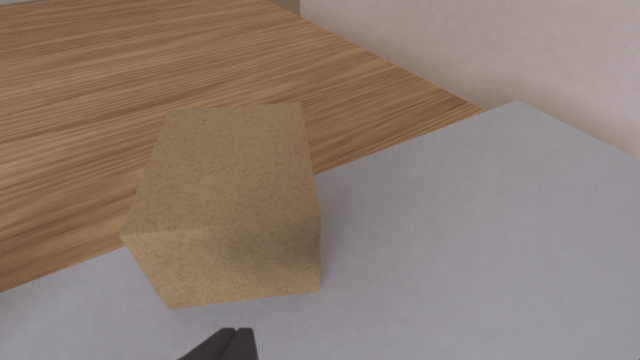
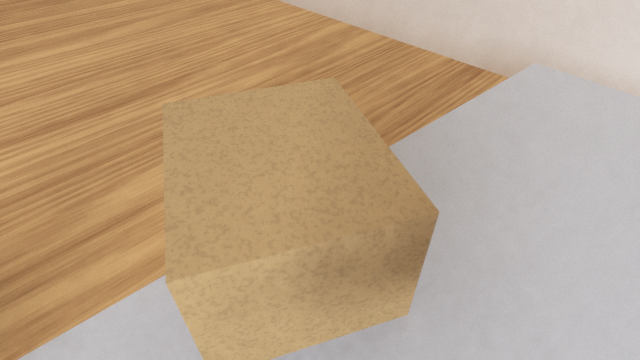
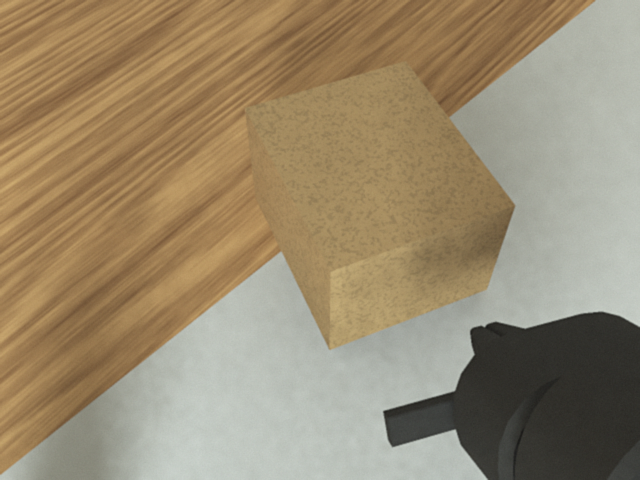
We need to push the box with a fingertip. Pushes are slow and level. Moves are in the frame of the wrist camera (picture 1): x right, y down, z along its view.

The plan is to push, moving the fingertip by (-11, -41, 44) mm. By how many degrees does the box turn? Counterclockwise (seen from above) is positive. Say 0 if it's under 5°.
0

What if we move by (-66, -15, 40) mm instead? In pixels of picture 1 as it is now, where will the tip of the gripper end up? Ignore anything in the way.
(127, 270)

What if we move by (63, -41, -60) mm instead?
(466, 280)

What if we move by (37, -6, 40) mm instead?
(328, 290)
